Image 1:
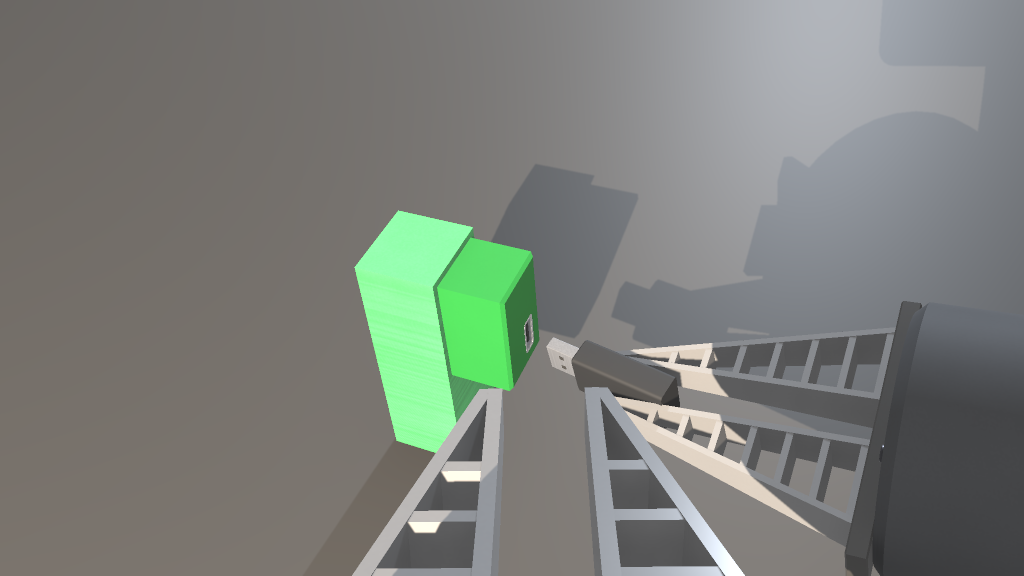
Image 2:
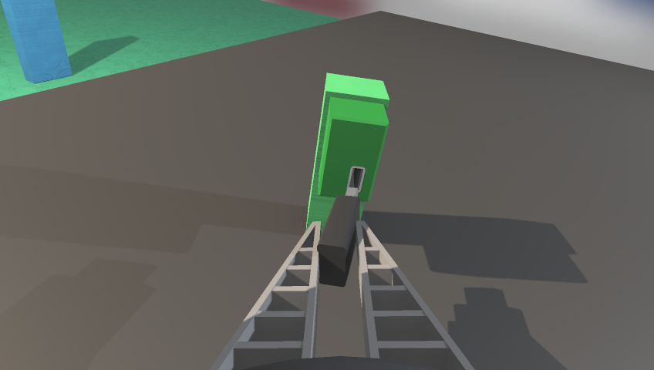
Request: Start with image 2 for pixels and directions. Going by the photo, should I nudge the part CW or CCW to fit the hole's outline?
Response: Nudge it 10° CW.
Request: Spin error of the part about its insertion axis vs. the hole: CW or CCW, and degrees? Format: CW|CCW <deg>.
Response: CCW 10
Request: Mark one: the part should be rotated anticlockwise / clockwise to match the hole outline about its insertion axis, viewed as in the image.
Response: clockwise
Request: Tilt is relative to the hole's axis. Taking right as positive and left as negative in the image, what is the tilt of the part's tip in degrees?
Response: 11°
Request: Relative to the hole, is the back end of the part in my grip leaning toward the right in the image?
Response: No
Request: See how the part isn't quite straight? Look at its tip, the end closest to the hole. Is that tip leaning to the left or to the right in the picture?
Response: Right
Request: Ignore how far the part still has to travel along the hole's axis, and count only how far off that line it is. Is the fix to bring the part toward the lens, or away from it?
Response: Toward the lens, 5 mm.
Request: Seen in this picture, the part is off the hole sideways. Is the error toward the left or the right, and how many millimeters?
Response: Toward the left, 2 mm
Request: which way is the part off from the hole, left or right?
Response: left
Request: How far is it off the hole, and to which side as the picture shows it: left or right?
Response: 2 mm to the left
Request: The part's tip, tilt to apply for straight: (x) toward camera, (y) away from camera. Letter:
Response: x
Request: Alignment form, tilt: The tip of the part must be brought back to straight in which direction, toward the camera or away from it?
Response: The tip must be brought back 5° toward the camera.
